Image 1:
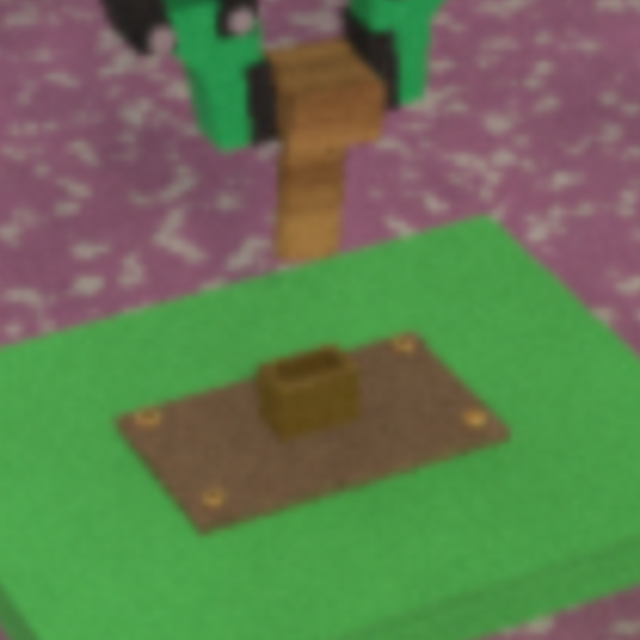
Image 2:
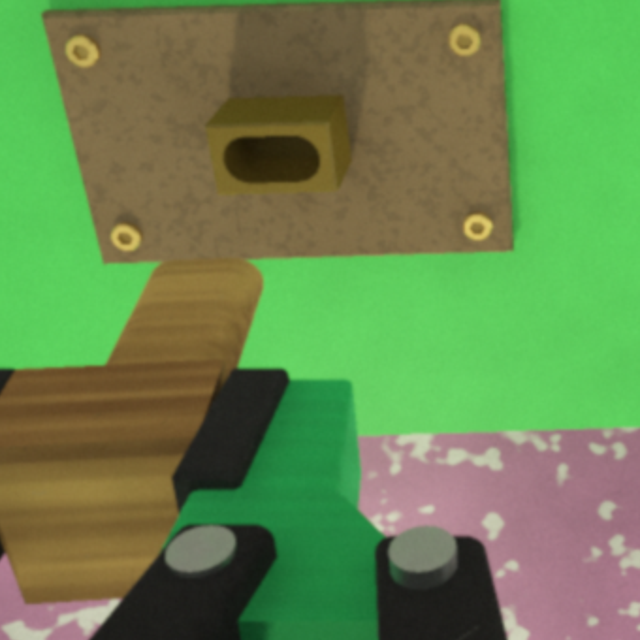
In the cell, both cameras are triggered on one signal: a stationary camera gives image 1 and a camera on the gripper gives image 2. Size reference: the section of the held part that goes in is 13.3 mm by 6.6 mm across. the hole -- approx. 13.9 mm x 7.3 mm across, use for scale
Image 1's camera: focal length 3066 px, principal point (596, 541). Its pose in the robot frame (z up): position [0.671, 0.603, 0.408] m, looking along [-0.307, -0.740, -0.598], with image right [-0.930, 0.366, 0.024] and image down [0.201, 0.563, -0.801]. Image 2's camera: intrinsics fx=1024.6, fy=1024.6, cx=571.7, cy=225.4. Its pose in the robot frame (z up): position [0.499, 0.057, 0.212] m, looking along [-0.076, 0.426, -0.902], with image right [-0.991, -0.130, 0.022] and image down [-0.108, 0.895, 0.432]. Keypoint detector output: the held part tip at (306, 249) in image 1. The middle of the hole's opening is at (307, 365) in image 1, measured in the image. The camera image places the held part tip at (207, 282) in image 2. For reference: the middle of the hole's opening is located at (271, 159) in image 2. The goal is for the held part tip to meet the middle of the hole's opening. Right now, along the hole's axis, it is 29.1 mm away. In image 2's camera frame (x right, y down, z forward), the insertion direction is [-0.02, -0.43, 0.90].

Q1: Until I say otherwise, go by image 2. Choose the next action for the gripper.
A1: Tilt the held part's rear end 4° left and 4° up in the image, pivoting on its tip. Move the held part 1.2 mm right and 4.2 mm up in the image. Then push it straight in.
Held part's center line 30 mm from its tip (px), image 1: (315, 113)
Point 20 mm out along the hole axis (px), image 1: (304, 278)
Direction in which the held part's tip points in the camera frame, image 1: [-0.11, 0.78, 0.62]
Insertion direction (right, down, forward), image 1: [-0.02, 0.80, 0.60]
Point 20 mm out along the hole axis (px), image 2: (233, 218)
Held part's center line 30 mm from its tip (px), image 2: (136, 453)
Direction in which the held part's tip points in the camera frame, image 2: [-0.08, -0.49, 0.87]
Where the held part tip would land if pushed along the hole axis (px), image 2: (267, 186)
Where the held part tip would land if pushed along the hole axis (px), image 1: (311, 377)
